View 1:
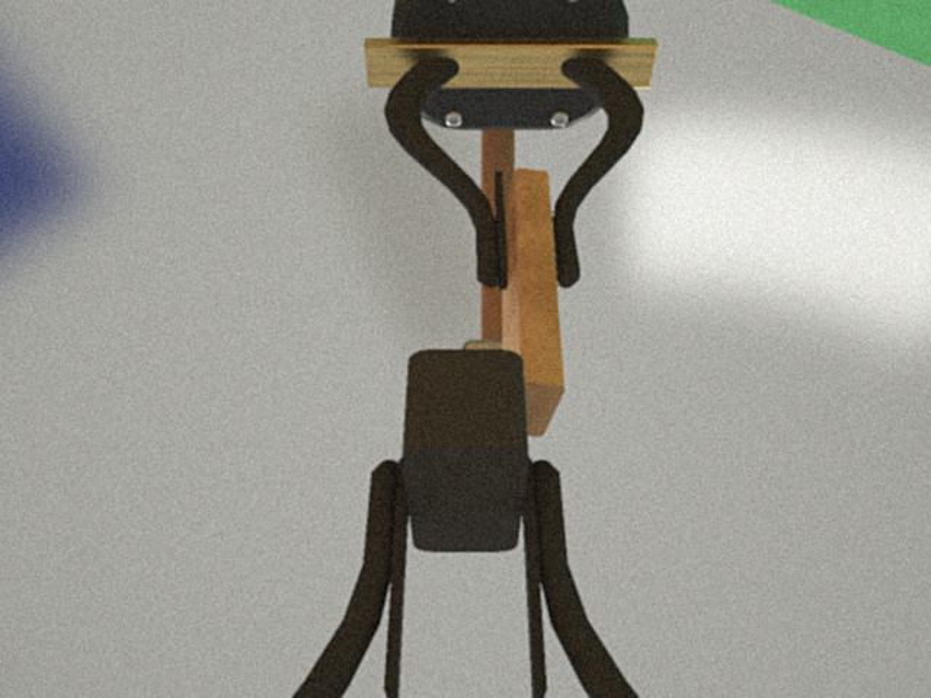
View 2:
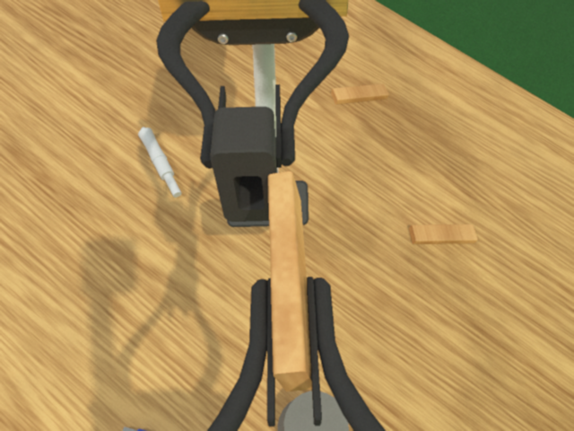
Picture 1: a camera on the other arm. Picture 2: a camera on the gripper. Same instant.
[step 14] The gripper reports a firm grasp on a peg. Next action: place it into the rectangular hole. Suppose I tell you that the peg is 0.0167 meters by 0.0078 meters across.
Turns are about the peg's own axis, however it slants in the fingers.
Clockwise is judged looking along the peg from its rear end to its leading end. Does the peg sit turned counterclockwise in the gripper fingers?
Yes
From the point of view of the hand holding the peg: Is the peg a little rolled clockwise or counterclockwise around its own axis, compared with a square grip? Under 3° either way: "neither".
Counterclockwise
